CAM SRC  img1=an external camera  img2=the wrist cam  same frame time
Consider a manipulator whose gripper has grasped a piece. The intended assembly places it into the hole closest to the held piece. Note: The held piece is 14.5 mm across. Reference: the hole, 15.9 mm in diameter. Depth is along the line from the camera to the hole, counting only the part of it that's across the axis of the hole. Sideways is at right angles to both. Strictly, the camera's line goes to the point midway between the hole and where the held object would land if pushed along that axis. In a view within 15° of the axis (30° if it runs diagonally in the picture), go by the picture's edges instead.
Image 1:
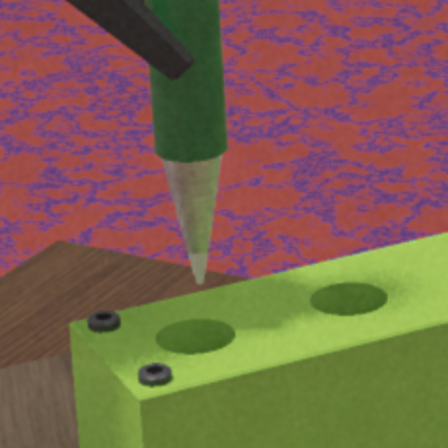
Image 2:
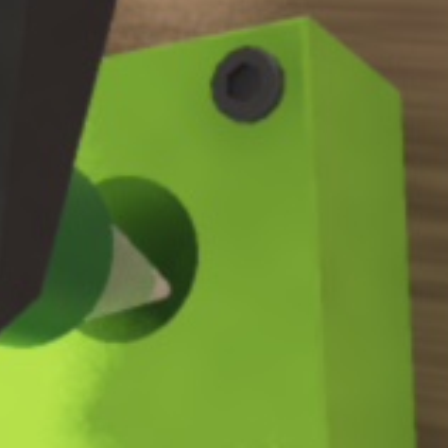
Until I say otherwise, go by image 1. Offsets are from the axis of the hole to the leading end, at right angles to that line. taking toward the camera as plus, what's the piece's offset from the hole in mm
-8.2 mm

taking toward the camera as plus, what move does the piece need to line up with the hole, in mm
+8.2 mm

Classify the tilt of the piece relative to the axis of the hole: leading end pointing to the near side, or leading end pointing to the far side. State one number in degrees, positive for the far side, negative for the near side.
0

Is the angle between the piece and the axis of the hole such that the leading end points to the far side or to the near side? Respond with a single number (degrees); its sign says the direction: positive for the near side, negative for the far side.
0
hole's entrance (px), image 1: (195, 336)
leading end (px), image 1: (199, 282)
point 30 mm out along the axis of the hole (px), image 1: (186, 196)
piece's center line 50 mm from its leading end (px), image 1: (184, 46)
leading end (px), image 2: (162, 289)
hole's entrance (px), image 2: (120, 260)
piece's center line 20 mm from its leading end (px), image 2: (72, 265)
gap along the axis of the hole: 7.9 mm
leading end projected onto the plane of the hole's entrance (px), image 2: (192, 298)
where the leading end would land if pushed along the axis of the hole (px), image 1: (202, 317)

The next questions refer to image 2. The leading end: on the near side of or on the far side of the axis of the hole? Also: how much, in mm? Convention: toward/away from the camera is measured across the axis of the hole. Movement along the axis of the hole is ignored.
near side, 8.2 mm

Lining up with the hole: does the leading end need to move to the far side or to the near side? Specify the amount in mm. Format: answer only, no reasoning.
far side, 8.2 mm
